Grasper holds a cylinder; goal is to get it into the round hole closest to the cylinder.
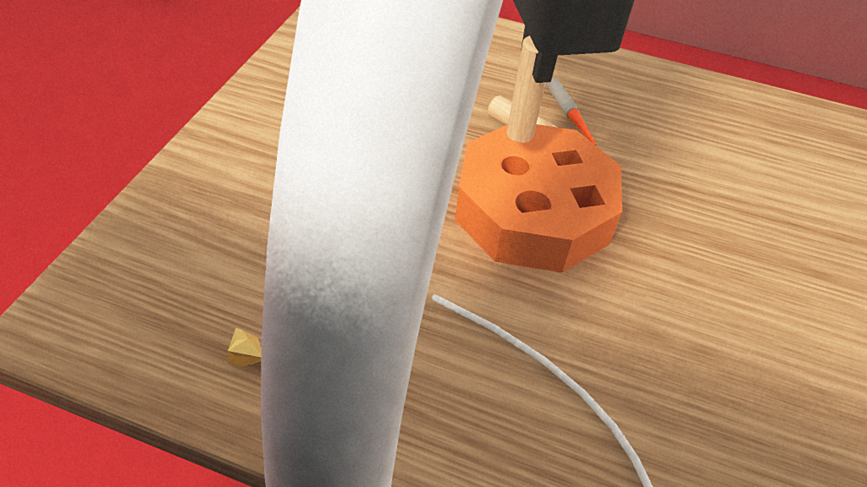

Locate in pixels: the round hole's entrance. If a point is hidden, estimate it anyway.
x=515, y=164
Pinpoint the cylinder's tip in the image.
x=519, y=135
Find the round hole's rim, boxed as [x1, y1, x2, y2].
[501, 154, 529, 173]
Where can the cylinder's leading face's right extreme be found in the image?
x=531, y=137
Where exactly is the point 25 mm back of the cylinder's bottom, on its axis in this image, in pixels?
x=524, y=111
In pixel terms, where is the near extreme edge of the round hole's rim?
x=513, y=173
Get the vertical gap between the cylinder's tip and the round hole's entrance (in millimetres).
31.0
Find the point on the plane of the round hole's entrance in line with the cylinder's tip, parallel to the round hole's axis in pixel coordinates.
x=514, y=162
